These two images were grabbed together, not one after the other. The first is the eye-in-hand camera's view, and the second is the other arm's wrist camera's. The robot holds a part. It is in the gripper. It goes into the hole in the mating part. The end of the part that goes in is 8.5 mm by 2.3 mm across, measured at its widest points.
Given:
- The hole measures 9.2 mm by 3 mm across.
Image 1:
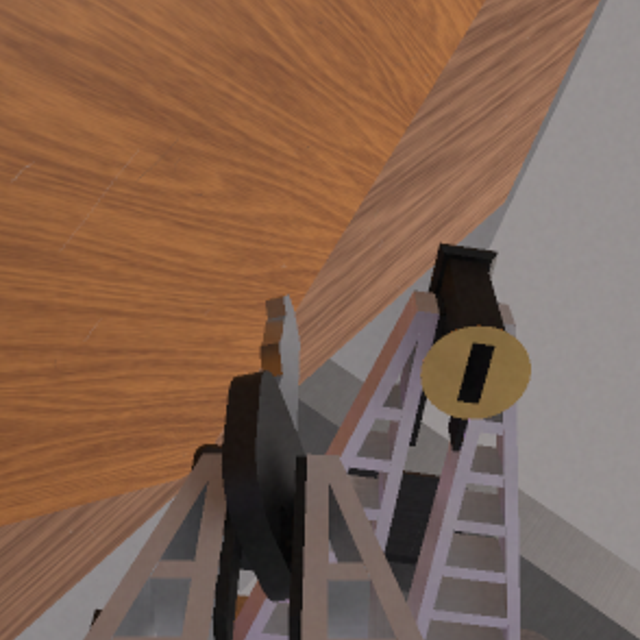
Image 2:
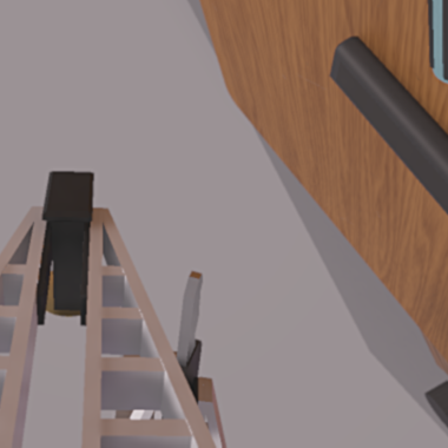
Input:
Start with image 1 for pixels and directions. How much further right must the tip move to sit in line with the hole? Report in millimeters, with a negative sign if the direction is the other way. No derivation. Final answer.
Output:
23.9
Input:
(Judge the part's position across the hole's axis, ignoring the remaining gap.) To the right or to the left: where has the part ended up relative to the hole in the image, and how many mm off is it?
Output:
To the left, 23.9 mm
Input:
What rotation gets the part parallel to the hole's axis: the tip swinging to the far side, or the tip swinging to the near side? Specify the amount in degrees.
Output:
8° to the far side
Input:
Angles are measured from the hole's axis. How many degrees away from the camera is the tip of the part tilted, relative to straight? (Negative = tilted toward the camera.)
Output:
-8°
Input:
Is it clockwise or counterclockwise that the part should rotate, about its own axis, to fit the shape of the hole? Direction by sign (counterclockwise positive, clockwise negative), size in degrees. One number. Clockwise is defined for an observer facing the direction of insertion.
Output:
-24
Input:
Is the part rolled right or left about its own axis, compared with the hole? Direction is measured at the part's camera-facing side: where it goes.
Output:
left
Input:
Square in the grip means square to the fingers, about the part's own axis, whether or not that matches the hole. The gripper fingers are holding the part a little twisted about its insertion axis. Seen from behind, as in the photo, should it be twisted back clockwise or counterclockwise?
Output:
Clockwise
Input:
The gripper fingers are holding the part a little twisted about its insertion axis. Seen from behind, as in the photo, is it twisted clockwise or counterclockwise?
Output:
Counterclockwise
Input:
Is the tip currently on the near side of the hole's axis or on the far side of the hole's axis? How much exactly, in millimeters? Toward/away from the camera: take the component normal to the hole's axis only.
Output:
13.5 mm to the near side
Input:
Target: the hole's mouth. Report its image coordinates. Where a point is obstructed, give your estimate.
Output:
x=475, y=373
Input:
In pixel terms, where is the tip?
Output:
x=282, y=304
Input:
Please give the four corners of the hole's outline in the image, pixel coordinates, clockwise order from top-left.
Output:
x=472, y=342, x=495, y=345, x=478, y=404, x=456, y=401
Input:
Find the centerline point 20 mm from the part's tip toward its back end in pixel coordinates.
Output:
x=275, y=413
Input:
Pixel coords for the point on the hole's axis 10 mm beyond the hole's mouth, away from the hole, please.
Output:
x=485, y=417
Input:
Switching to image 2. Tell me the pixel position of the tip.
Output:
x=195, y=274
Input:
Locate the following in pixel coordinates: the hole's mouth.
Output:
x=70, y=290
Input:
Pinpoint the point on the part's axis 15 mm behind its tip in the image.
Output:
x=188, y=332
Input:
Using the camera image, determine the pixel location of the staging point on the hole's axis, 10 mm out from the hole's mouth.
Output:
x=70, y=326
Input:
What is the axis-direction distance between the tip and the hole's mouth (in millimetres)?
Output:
1.4
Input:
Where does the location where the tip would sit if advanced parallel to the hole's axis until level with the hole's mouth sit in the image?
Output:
x=196, y=269
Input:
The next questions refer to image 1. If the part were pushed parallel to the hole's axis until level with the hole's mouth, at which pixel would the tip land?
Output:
x=282, y=298
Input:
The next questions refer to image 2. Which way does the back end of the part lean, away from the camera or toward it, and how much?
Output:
Toward the camera, 8 degrees.
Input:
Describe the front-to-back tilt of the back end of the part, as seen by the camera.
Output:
Leaning toward the camera
